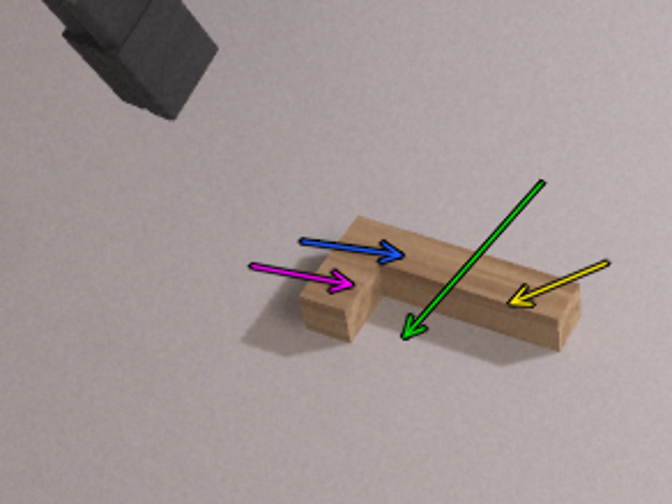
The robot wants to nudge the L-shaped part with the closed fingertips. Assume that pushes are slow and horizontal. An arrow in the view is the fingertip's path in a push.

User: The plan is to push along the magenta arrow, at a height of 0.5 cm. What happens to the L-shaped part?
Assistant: It slides along with almost no turn.
